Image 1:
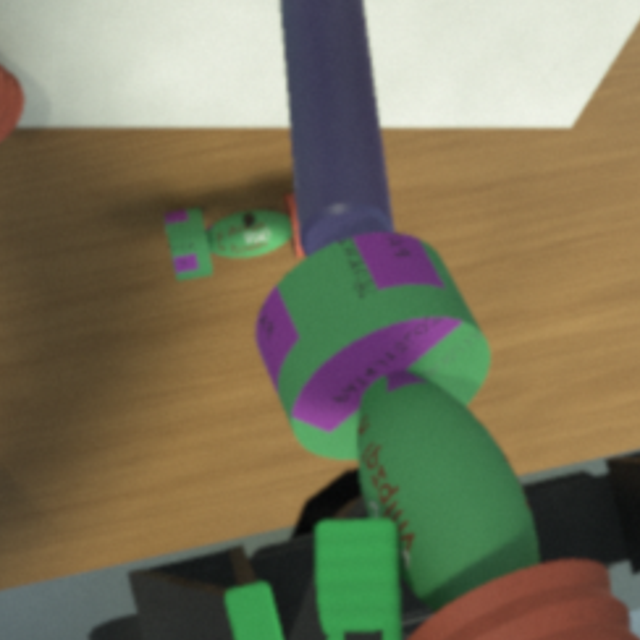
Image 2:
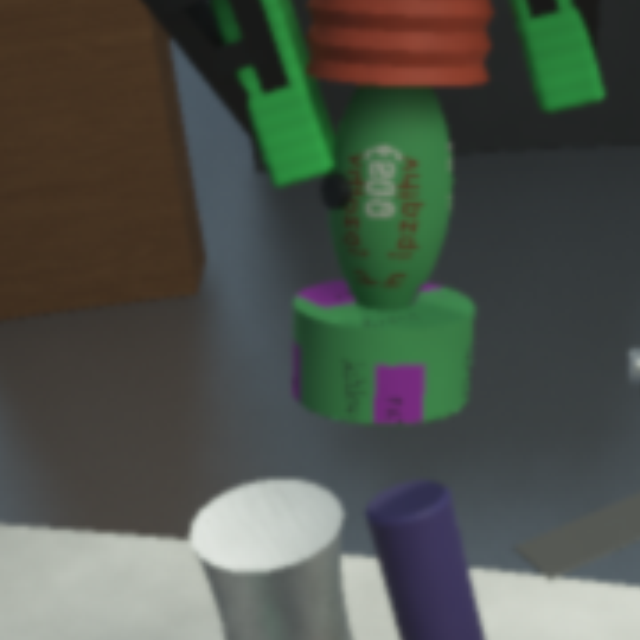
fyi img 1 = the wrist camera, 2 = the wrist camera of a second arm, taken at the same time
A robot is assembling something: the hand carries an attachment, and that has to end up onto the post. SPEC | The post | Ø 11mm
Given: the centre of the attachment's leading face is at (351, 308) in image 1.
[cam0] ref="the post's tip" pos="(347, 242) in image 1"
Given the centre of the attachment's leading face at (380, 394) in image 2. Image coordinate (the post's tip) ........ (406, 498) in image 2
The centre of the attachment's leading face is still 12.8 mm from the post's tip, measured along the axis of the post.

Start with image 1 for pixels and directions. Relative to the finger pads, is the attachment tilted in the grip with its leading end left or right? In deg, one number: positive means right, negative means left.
-19

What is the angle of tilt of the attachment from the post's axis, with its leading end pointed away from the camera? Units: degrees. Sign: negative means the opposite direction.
1

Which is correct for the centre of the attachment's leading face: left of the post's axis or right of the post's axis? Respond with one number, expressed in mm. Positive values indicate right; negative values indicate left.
-0.3

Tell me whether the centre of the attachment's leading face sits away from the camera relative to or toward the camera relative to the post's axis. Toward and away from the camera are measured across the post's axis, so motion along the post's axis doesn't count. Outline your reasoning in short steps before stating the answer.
Image 1: leading end at (351, 308), post at (347, 242)
Image 2: leading end at (380, 394), post at (406, 498)
Let g be the gap along the axis, d the offset away from image 1's camera, and s the offset to the right in image 1
s ≈ -0.3 mm
In image 1 it looks 6.8 mm out along the axis: 0.74 g + 0.67 d = 6.8
In image 2 it looks 13.4 mm out along the axis: 0.91 g - 0.42 d - 0.04 s = 13.4
Solving: g = 12.8 mm, d = -4.0 mm
Final answer: toward

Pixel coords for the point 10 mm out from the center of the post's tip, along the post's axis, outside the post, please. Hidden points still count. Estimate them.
(354, 311)

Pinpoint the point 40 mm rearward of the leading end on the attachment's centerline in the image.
(505, 627)

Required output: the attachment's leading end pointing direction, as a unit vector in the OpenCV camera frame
[-0.35, -0.82, 0.45]

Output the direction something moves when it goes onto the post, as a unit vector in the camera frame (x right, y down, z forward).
[-0.09, -0.89, 0.45]

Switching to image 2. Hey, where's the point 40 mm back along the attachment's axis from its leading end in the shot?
(396, 71)

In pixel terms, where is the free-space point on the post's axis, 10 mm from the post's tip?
(387, 426)

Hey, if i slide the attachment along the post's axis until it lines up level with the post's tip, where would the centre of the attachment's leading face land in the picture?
(403, 485)

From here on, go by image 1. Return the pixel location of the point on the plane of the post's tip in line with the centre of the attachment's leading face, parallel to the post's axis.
(341, 217)
